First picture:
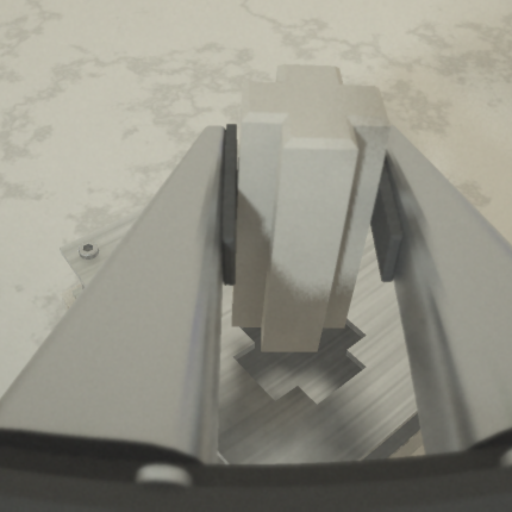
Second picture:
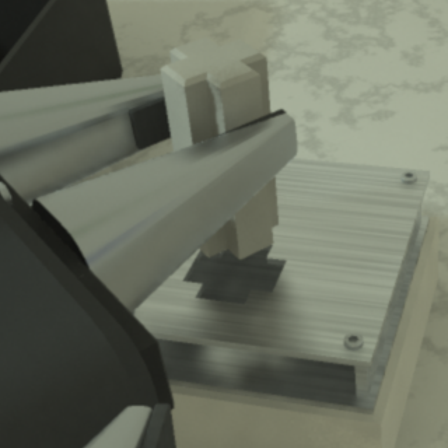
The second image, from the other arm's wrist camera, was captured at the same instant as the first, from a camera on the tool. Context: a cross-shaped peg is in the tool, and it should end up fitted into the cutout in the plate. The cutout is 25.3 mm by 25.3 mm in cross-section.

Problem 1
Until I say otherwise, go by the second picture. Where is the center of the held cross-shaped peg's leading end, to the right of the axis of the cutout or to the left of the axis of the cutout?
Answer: Right
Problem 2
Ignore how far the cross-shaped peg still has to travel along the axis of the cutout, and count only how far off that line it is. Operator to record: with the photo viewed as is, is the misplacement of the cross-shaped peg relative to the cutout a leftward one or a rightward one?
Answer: Rightward
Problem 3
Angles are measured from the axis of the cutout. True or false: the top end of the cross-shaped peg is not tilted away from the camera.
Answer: True
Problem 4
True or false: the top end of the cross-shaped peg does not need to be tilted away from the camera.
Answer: False
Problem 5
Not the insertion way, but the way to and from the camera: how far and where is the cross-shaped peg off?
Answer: 4.3 mm too far from the camera
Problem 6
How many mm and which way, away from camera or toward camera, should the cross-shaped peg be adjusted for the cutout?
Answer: 4.3 mm toward the camera.
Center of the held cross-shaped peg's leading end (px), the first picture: (286, 310)
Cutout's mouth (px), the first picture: (301, 346)
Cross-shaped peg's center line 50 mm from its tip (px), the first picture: (313, 107)
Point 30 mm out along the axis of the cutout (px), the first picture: (311, 254)
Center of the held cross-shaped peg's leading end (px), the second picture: (233, 233)
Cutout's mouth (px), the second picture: (235, 270)
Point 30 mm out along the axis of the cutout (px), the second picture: (219, 178)
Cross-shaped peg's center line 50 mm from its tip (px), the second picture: (214, 65)
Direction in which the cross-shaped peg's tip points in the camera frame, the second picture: [-0.01, 0.73, 0.68]
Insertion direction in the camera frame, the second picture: [0.04, 0.74, 0.67]
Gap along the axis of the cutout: 9.1 mm
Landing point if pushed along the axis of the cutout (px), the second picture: (238, 260)
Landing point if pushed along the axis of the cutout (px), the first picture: (284, 335)
